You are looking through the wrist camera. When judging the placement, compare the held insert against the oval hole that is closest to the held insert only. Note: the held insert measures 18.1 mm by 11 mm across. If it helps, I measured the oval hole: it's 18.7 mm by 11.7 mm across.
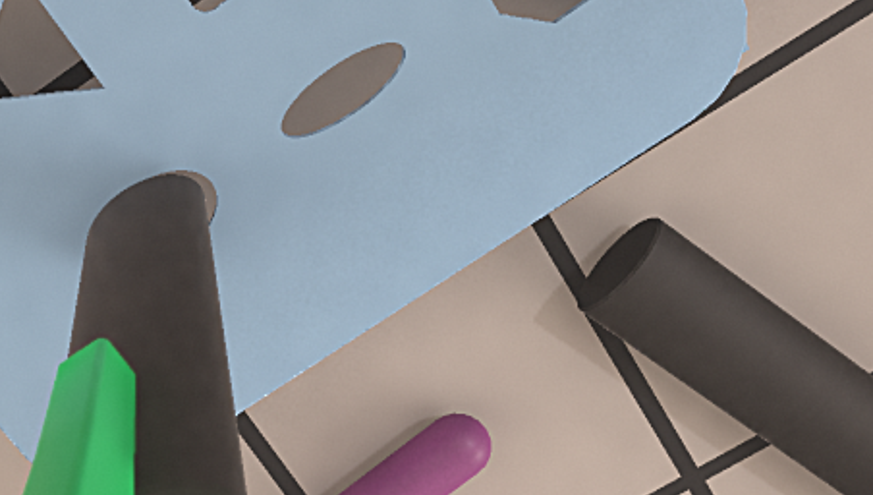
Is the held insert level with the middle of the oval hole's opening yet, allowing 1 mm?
yes
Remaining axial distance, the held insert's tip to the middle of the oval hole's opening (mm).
0.4 mm
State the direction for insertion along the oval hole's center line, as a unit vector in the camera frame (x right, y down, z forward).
[0.00, -0.37, 0.93]
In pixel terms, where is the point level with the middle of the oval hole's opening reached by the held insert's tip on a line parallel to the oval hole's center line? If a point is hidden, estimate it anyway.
[145, 222]
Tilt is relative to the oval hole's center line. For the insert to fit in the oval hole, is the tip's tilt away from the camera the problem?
No
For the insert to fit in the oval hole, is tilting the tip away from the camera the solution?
Yes
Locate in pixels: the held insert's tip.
[145, 222]
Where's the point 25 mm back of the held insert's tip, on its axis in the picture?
[144, 291]
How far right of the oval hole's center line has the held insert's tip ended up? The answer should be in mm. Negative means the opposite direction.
-1.3
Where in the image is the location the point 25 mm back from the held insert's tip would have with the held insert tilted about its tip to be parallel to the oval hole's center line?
[143, 284]
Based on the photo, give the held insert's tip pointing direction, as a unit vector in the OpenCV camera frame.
[0.00, -0.40, 0.92]
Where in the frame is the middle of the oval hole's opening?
[155, 223]
